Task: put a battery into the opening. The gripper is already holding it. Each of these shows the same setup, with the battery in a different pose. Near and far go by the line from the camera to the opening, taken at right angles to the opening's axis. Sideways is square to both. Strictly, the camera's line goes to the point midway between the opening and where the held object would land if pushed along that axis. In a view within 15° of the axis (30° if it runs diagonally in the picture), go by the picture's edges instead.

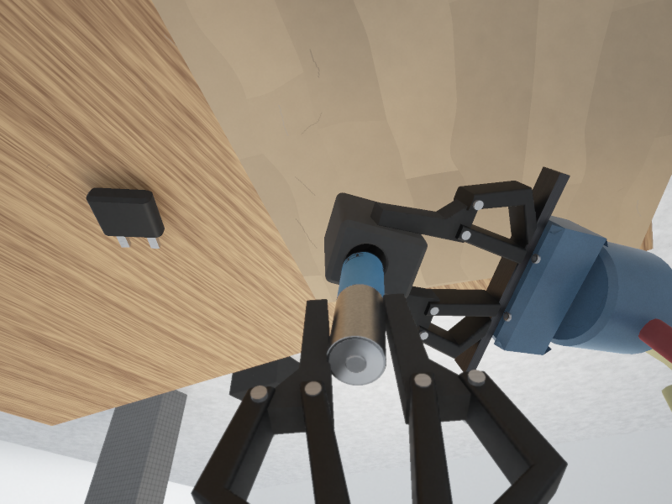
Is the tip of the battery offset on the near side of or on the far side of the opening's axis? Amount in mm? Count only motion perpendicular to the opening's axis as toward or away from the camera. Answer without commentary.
1.1 mm to the far side
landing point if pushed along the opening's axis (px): (361, 267)

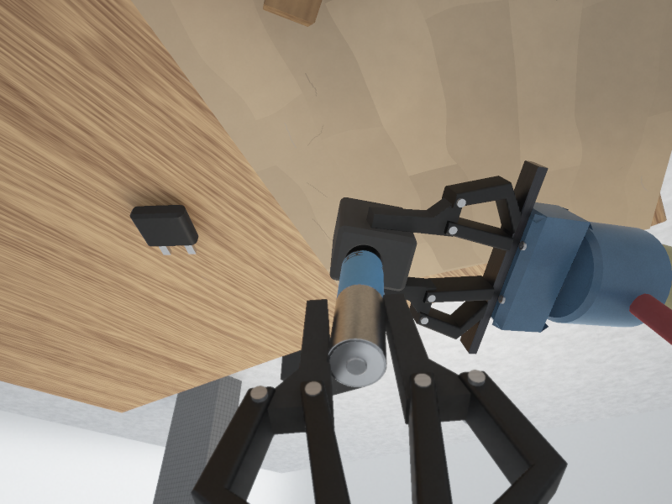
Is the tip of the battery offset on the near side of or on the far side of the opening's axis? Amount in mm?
10.7 mm to the near side
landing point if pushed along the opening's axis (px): (360, 243)

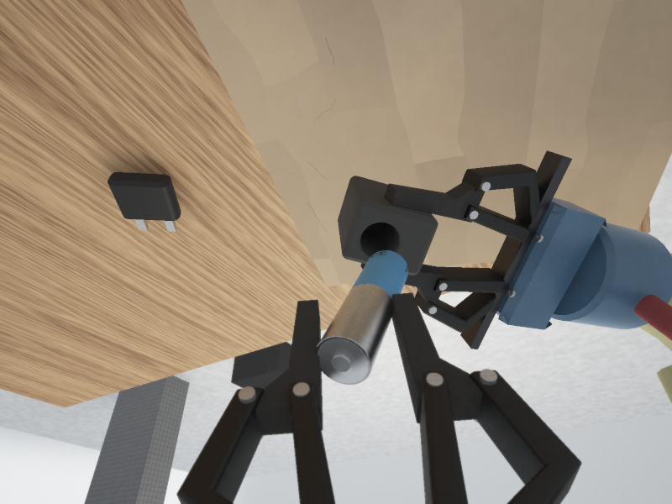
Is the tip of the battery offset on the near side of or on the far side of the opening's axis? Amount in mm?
4.4 mm to the far side
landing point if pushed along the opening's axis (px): (380, 250)

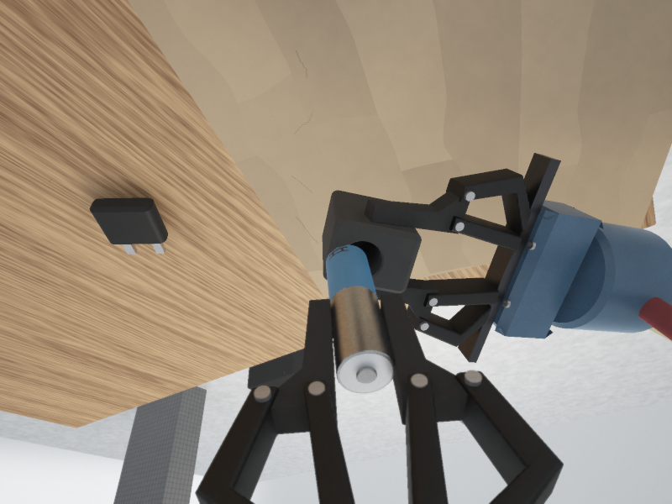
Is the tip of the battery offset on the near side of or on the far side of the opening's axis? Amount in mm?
4.2 mm to the near side
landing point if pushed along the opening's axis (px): (345, 255)

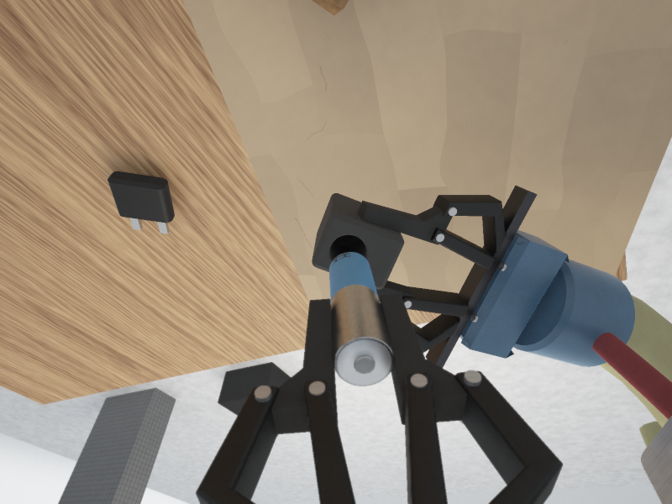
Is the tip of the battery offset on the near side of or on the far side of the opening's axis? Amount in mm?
1.8 mm to the near side
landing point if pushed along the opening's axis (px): (348, 249)

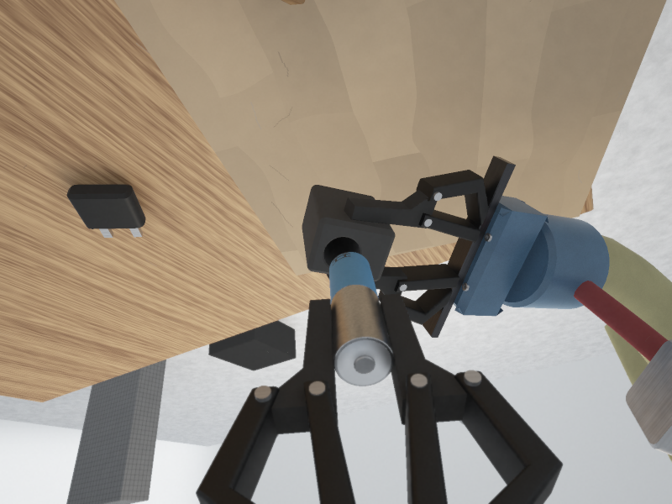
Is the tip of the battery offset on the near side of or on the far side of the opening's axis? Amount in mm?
7.6 mm to the near side
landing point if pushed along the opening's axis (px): (340, 241)

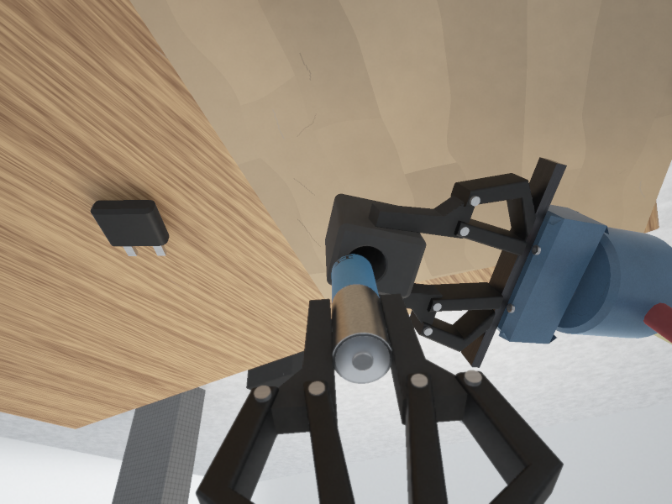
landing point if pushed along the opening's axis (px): (351, 268)
